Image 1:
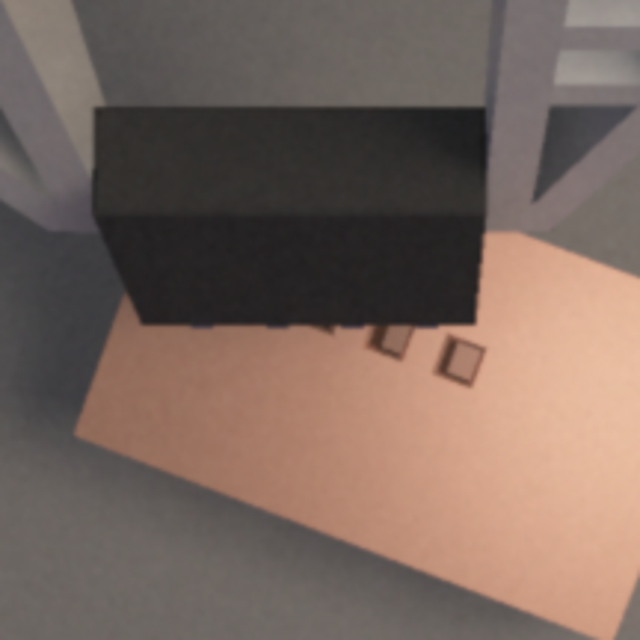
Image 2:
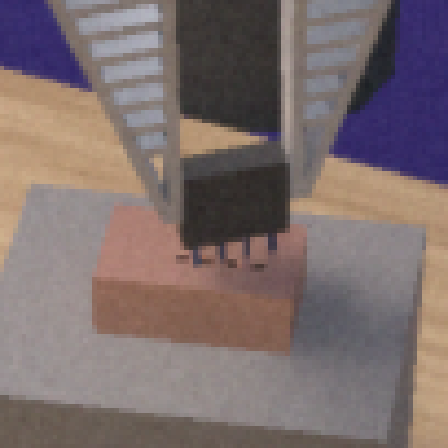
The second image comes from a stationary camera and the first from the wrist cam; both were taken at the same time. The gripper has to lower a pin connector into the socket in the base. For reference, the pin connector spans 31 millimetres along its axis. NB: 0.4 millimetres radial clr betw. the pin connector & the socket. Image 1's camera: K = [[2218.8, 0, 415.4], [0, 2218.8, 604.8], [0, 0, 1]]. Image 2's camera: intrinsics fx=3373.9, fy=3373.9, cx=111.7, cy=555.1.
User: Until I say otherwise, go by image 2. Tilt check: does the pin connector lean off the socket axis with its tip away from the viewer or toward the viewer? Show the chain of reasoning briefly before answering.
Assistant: If it were straight, the pin connector would be seen about 51° from end-on
It's seen about 36° from end-on
Its rear end leans 51 - 36 = 15° toward the viewer, so its tip points away from the viewer
Answer: away

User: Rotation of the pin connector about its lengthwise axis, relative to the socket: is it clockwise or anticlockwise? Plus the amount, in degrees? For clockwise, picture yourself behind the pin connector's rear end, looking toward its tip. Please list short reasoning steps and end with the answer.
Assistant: Across its tip, its midline runs from [193, 263] to [275, 248]
Matched to the socket, that would run from [192, 251] to [275, 260]
So it's rolled about 22° anticlockwise
Answer: anticlockwise, 22°

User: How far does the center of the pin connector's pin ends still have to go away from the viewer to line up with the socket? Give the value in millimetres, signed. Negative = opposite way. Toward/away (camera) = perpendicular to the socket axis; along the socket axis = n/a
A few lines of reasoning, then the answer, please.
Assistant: Tip at [234, 256], socket at [221, 261]
Gap along the axis ≈ 1.1 mm
Pushed straight in, it lands at [233, 260]
Its miss has a component of 1.2 px away from the viewer
Scale that way ≈ 3.15 px/mm
Offset = 1.2 / 3.15 = 0.4 mm
Answer: -0.4

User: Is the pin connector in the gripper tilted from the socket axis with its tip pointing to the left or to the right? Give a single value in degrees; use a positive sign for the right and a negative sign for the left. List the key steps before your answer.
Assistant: Tip at [234, 256]
30 mm back along its center line: [231, 162]
If it were straight, that would be at [237, 134]
The difference has a component of 5.4 px to the left
At about 5.2 px/mm, that's 5.4 / 5.2 = 1.0 mm
Its rear end leans asin(1.0 / 30) = 2° that way, so its tip points to the right
Answer: +2

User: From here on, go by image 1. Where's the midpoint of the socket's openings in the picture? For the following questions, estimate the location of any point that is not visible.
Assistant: [355, 321]

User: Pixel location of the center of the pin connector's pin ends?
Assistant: [315, 317]

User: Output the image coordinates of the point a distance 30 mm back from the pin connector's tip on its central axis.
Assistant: [290, 164]

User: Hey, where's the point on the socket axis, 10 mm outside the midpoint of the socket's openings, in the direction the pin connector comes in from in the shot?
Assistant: [336, 316]

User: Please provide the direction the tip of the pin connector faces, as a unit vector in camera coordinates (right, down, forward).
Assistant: [0.00, 0.15, 0.99]

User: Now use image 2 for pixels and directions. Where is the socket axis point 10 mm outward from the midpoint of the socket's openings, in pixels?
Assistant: [221, 221]

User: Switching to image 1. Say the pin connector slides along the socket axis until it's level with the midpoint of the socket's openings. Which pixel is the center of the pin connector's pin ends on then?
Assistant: [317, 318]
